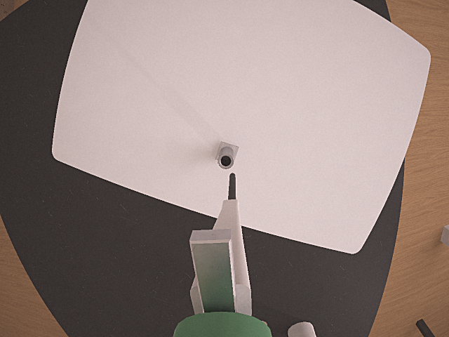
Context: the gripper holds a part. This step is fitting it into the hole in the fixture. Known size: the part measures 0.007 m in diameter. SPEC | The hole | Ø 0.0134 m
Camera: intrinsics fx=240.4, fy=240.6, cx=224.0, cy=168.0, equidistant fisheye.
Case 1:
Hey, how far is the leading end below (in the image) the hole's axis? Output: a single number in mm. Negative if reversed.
13

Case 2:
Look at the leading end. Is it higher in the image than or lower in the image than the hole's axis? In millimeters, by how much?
13 mm lower

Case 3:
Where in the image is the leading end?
(232, 172)

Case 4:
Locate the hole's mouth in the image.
(225, 161)

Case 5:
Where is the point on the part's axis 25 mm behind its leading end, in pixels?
(232, 178)

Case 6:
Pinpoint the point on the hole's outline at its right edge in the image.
(231, 161)

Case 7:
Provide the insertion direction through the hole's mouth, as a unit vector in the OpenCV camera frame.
[0.04, -0.25, 0.97]

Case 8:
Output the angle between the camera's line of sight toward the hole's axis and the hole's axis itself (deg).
13

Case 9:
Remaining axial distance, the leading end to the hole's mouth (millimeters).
Can't tell exactly from nearly end-on: probably 0 to 16 mm. A side view would help.

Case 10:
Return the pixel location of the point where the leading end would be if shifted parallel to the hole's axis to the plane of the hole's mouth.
(232, 171)
